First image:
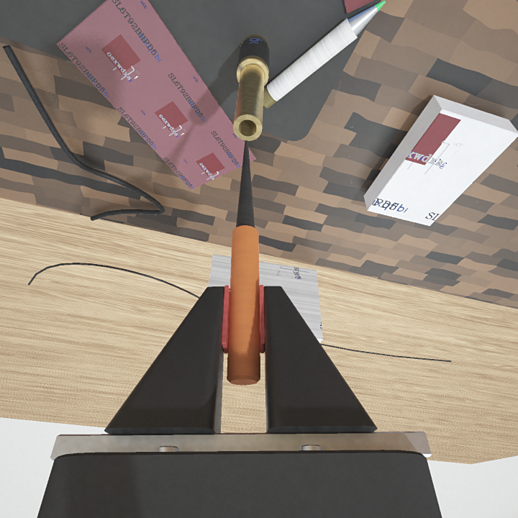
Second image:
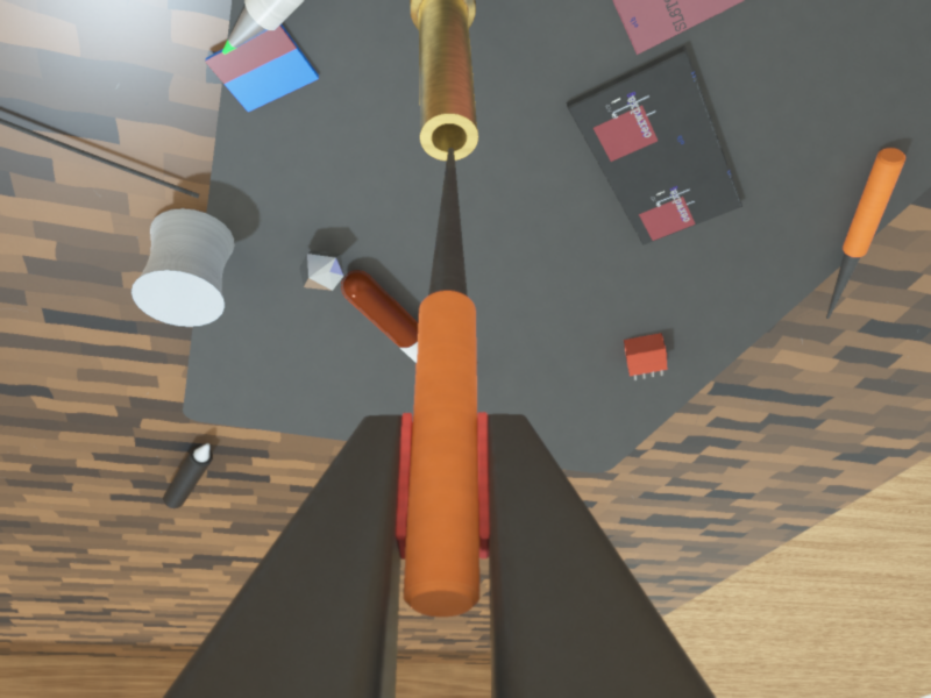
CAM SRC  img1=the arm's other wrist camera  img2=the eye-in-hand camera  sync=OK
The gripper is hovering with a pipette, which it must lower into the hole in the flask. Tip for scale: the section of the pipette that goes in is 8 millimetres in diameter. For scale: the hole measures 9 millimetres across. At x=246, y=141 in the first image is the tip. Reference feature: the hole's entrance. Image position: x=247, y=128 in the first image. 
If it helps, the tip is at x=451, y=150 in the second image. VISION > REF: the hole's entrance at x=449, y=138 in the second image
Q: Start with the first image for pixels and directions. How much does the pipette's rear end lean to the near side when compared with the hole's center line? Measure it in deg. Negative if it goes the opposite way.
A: -7
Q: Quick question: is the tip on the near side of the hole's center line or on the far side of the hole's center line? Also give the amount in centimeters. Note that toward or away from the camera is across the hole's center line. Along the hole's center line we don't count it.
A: 0.25 cm to the far side
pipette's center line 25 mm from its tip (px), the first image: x=245, y=179
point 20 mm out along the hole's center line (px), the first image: x=245, y=152
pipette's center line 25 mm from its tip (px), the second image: x=449, y=214
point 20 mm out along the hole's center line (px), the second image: x=451, y=193
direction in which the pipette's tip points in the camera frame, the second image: [-0.01, -0.74, 0.67]
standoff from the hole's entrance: 0.78 cm
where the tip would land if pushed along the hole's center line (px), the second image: x=449, y=129
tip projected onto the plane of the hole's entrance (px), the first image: x=247, y=132
